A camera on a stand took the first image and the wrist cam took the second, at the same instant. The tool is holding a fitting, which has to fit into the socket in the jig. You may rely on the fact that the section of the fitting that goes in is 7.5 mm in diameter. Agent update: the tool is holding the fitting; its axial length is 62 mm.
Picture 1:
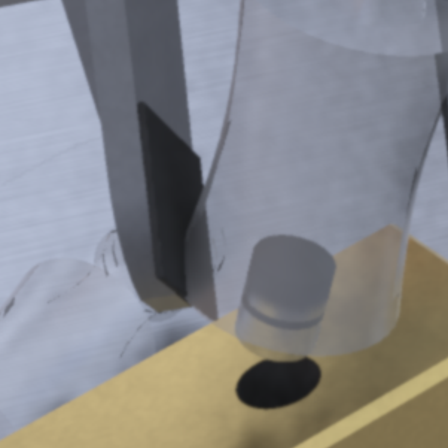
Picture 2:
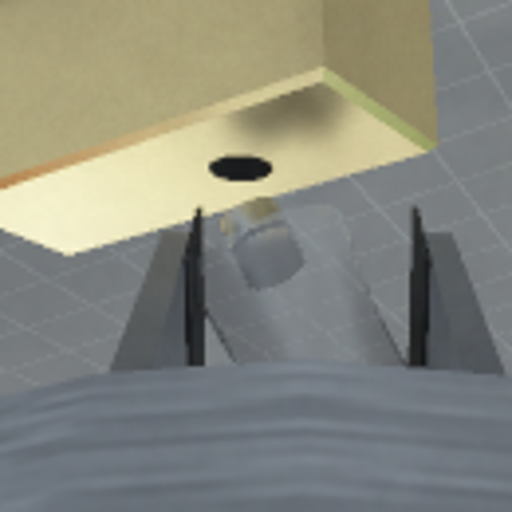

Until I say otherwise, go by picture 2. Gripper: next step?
Swing the fitting's rear end 24° left and 4° away from the camera, pivoting on its tip. Move the fitting 1.0 mm left and 0.9 mm toward the camera. Then guide it straight in.
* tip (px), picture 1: (274, 337)
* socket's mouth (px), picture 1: (278, 381)
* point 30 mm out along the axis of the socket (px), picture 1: (201, 105)
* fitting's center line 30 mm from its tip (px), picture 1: (347, 50)
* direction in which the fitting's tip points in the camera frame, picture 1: [-0.24, 0.82, 0.52]
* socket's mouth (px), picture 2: (240, 168)
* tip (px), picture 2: (248, 213)
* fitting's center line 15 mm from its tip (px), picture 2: (298, 321)
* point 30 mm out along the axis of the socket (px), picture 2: (234, 414)
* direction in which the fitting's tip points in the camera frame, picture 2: [-0.41, -0.78, 0.48]
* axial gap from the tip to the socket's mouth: 5.5 mm
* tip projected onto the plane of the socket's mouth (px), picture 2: (248, 171)
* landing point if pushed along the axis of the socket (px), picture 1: (288, 386)
